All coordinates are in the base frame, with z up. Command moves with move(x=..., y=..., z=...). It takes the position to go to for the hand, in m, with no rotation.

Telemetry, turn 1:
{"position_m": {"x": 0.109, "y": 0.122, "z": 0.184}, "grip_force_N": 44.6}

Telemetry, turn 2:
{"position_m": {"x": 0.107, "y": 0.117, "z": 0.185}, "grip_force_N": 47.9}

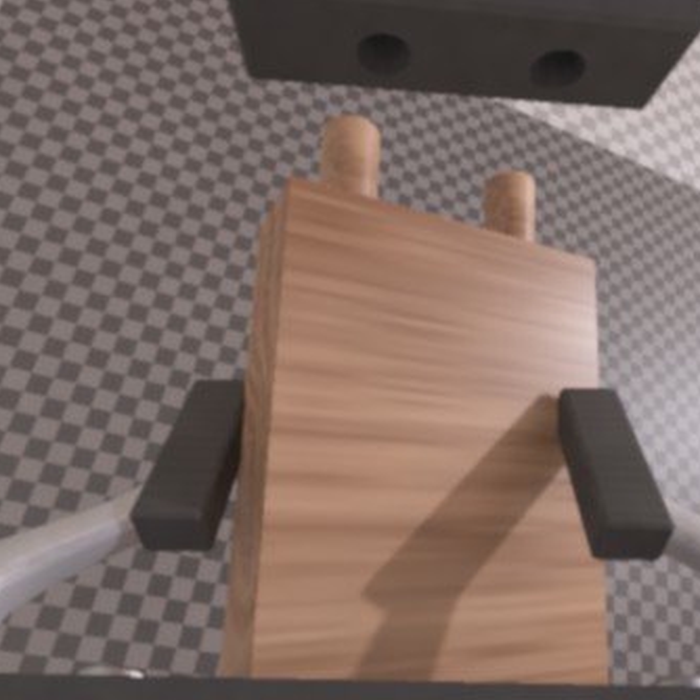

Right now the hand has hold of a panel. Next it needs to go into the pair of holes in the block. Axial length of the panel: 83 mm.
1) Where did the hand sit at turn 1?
{"x": 0.109, "y": 0.122, "z": 0.184}

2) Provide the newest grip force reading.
47.9 N
